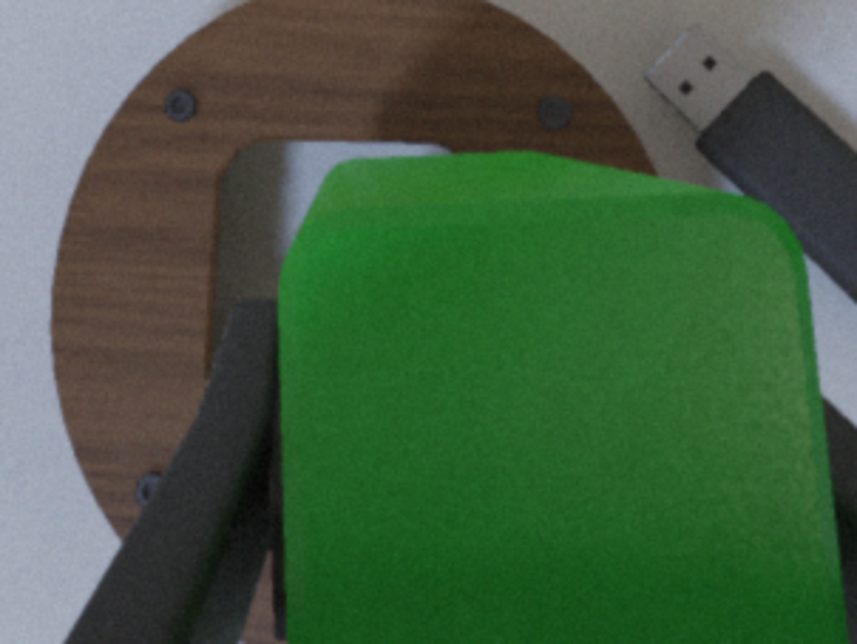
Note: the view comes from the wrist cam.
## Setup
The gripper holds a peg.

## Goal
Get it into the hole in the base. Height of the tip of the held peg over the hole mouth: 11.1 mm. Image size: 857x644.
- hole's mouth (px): (340, 278)
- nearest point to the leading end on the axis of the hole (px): (324, 278)
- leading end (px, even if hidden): (446, 283)

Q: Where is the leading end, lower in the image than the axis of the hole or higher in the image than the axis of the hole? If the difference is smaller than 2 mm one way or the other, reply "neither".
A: neither

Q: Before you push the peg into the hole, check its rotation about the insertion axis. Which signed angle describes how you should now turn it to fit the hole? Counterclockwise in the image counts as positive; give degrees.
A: -4°
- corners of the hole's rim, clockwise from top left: (221, 138), (474, 144), (471, 432), (203, 416)
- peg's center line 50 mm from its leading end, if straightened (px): (382, 283)
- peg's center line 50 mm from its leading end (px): (474, 335)
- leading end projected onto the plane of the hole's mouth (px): (457, 283)

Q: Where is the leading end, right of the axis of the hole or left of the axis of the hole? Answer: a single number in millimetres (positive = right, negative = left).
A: 16.7

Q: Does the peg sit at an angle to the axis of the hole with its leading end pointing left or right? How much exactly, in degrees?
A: left, 11 degrees

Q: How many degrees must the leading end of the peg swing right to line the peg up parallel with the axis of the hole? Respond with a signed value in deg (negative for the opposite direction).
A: 11

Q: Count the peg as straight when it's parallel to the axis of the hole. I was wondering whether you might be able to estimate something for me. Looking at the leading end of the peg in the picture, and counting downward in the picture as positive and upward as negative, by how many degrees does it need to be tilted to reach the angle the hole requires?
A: +6°

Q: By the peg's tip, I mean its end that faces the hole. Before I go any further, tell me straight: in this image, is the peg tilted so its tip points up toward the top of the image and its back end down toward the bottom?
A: Yes
